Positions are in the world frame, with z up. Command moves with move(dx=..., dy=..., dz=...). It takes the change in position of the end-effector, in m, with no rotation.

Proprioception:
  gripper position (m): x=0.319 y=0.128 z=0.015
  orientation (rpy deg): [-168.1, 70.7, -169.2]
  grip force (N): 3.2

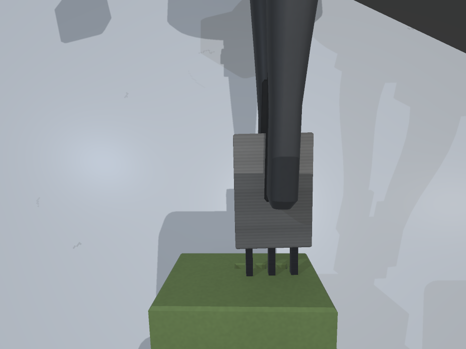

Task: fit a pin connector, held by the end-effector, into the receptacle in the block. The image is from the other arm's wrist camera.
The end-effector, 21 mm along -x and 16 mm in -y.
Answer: move(dx=-0.021, dy=-0.016, dz=0.000)
